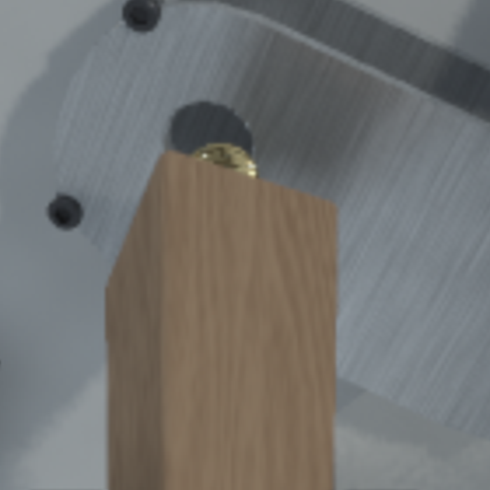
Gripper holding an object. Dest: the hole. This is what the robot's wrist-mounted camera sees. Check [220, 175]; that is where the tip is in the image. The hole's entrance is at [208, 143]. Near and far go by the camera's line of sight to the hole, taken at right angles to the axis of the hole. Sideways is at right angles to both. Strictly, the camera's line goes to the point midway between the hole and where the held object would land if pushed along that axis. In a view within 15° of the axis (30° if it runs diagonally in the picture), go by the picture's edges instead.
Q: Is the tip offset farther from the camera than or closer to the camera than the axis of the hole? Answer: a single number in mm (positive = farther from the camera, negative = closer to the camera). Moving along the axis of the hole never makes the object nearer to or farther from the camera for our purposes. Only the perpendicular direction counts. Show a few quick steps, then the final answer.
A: Tip at [220, 175], hole at [208, 143]
Gap along the axis ≈ 4.0 mm
Pushed straight in, it lands at [228, 161]
Its miss has a component of 5.5 px farther from the camera
Scale that way ≈ 6.71 px/mm
Offset = 5.5 / 6.71 = 0.8 mm
So: 0.8
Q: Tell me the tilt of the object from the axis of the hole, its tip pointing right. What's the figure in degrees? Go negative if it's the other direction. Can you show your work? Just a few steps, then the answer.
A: Tip at [220, 175]
50 mm back along its center line: [219, 436]
If it were straight, that would be at [94, 397]
The difference has a component of 127.3 px right
At about 9.97 px/mm, that's 127.3 / 9.97 = 12.8 mm
Its tail end leans asin(12.8 / 50) = 15° that way, so its tip points left
So: -15
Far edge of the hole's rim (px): [189, 176]
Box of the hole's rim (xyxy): [166, 103, 251, 182]
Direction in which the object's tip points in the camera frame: [0.00, -0.52, 0.86]
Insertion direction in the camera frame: [0.25, -0.44, 0.86]
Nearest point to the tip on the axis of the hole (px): [200, 157]
